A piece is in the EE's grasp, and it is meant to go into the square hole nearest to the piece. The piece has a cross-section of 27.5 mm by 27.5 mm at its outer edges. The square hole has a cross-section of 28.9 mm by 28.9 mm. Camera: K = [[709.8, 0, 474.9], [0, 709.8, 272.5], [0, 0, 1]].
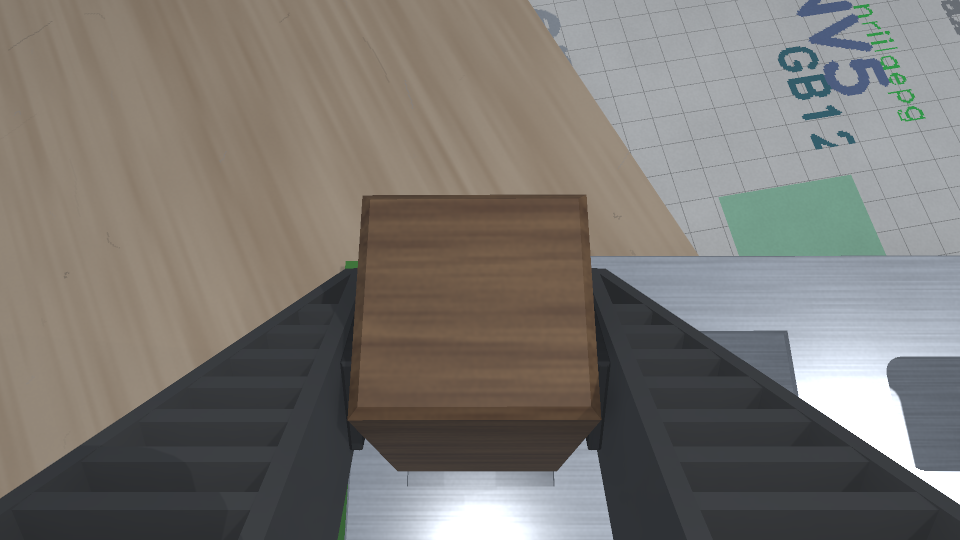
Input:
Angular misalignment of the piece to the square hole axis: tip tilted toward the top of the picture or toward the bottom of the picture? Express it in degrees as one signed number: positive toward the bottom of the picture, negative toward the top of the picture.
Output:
0
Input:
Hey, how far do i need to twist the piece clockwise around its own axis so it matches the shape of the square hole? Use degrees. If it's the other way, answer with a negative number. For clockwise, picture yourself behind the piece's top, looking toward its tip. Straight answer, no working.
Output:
0
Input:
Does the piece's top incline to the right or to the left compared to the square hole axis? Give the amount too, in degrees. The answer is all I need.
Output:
0°
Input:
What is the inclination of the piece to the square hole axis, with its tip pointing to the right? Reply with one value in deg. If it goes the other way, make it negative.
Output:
0
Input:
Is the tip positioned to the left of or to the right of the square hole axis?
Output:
Left
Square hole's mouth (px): [480, 412]
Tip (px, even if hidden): [477, 393]
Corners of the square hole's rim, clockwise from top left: [411, 343], [548, 343], [554, 486], [406, 486]
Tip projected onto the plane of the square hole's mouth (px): [477, 411]
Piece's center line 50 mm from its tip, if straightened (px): [476, 301]
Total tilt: 0°
